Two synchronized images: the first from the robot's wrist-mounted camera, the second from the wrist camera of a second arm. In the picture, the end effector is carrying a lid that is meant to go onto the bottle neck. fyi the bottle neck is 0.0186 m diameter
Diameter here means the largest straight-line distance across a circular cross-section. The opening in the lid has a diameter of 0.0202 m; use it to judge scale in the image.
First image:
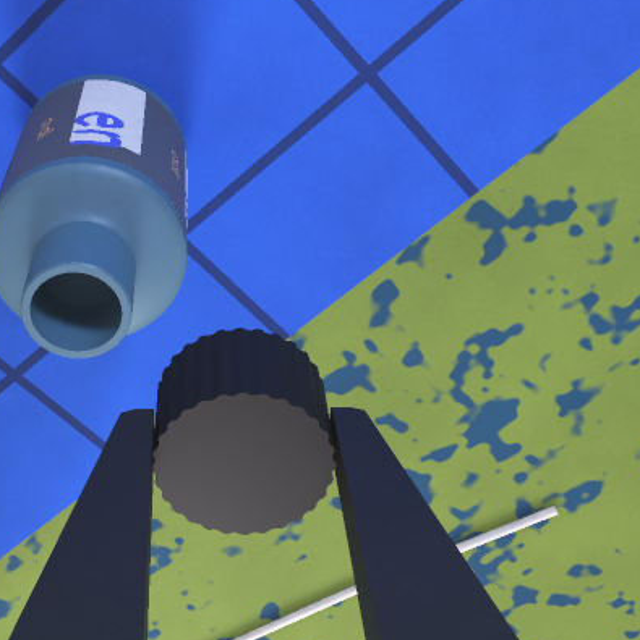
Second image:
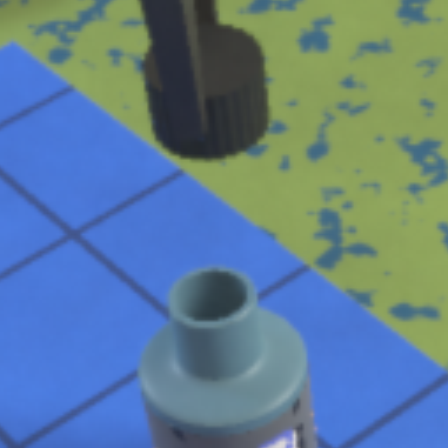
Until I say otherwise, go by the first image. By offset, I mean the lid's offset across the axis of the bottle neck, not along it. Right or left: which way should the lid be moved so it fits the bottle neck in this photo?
left
